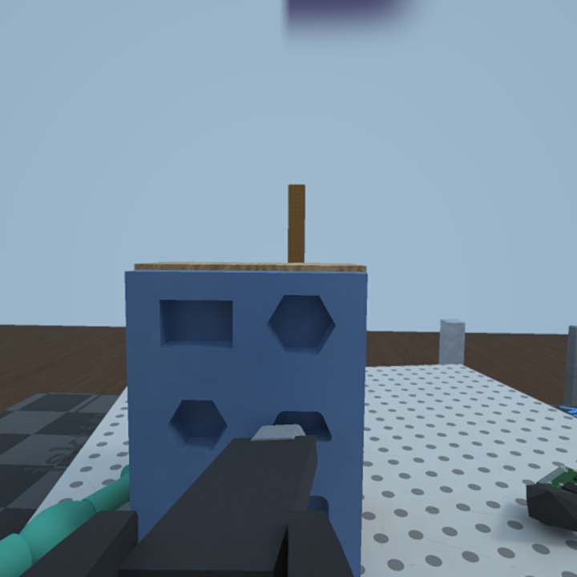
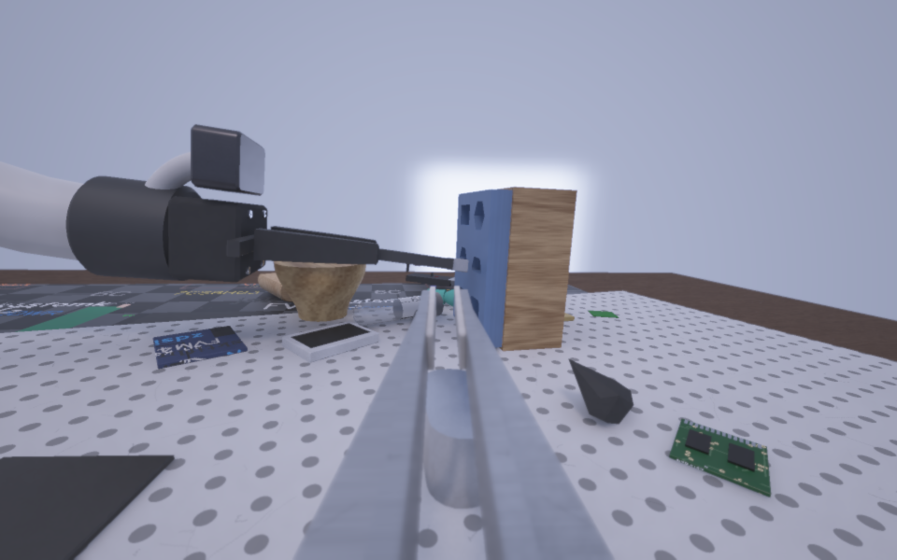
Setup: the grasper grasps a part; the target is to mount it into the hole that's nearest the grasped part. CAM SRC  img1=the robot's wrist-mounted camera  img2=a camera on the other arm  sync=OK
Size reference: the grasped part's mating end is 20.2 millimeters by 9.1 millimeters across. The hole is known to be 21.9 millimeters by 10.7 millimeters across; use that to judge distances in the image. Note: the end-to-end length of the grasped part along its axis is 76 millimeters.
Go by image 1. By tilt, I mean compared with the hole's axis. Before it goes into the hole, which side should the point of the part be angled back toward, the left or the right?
It should be angled back toward the left.

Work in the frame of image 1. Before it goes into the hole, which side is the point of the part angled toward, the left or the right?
It's angled toward the right.

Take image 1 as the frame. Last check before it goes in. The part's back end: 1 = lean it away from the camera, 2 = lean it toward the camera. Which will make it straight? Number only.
1

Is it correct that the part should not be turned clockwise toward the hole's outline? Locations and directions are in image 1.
No

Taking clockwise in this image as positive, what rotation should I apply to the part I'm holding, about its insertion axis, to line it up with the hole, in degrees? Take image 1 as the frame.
+6°

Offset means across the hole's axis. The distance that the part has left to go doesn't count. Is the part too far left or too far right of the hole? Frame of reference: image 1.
left

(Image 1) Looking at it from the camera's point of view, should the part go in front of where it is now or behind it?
front
